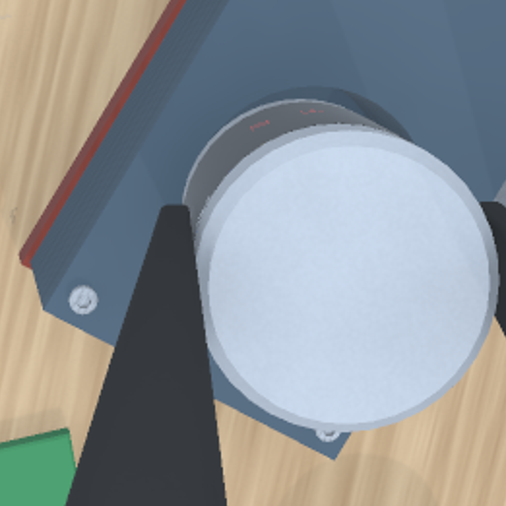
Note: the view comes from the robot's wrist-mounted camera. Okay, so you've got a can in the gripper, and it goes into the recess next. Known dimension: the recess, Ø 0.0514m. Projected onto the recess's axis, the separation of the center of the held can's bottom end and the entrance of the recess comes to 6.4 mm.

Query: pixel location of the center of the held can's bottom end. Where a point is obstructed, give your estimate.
(297, 214)
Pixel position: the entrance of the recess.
(308, 215)
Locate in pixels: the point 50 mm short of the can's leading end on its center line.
(344, 279)
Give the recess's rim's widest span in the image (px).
260 px
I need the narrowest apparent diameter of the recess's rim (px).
240 px
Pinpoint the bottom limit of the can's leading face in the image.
(297, 319)
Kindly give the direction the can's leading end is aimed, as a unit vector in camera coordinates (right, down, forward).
[-0.04, -0.09, 1.00]
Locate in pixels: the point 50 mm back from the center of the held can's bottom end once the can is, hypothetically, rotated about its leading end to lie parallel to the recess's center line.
(400, 300)
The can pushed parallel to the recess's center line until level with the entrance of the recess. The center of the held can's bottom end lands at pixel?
(287, 206)
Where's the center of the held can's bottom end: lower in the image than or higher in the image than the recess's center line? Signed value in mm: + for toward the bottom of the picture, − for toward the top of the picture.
-2.0
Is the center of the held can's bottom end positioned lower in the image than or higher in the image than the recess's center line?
higher
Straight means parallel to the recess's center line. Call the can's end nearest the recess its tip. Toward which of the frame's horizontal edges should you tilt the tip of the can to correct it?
Toward the top edge
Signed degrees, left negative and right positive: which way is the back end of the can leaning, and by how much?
-10°
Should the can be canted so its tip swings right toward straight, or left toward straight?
Left
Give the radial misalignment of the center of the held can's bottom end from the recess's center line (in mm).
4.7 mm
